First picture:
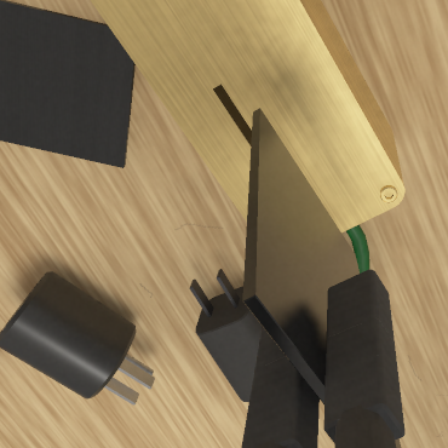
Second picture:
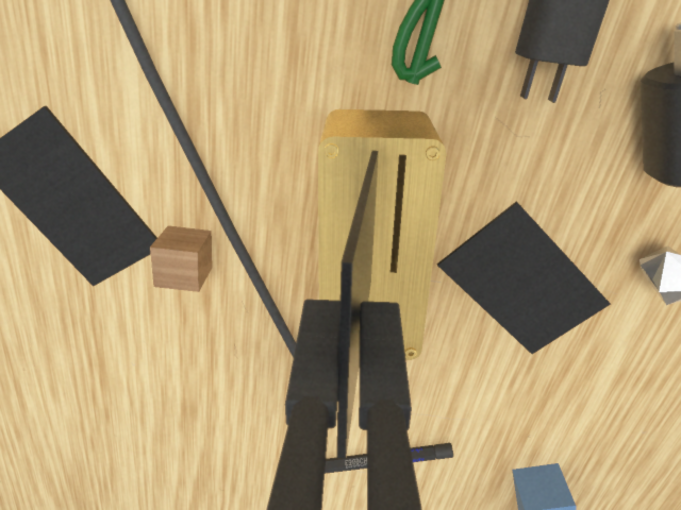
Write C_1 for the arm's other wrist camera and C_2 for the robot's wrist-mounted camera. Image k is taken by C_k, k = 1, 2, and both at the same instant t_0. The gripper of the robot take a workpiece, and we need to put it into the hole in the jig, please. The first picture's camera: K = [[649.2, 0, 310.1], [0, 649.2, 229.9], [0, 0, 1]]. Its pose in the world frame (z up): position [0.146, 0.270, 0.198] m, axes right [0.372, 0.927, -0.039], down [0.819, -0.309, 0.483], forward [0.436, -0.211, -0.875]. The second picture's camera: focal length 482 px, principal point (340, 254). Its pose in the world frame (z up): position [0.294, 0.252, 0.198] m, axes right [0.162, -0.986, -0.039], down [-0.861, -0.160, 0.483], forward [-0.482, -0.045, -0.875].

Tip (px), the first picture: (307, 187)
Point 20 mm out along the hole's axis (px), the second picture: (401, 238)
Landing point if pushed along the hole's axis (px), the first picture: (309, 162)
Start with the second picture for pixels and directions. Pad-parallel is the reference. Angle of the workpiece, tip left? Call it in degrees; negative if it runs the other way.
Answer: -5.1
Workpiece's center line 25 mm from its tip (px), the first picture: (312, 228)
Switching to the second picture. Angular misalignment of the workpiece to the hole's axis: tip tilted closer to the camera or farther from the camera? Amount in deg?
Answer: 3.3° farther
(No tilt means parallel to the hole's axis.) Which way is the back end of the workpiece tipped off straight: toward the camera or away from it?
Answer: The back end is tipped toward the camera.
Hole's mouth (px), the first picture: (266, 161)
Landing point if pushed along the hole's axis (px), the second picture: (370, 201)
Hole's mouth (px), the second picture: (397, 217)
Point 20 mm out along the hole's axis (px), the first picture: (259, 188)
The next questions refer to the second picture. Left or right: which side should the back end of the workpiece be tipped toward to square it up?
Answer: Right
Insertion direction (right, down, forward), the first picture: [0.04, -0.48, 0.87]
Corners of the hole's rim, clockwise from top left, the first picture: (212, 89), (221, 84), (314, 226), (306, 230)
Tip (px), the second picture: (371, 219)
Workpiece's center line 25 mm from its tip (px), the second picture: (366, 247)
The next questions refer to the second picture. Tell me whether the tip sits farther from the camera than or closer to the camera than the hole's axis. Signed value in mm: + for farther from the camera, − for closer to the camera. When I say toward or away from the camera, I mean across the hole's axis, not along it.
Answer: -8.7
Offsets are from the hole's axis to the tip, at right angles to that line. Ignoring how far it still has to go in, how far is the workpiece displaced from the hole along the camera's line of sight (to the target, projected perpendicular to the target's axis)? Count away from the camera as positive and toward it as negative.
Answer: -8.7 mm
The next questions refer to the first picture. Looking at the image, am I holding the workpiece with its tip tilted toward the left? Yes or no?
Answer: Yes
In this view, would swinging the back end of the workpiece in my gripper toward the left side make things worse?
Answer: No
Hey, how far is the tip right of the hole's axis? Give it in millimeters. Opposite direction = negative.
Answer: 13.5
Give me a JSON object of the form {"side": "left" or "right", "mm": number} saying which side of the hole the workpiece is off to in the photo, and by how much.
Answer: {"side": "right", "mm": 13.5}
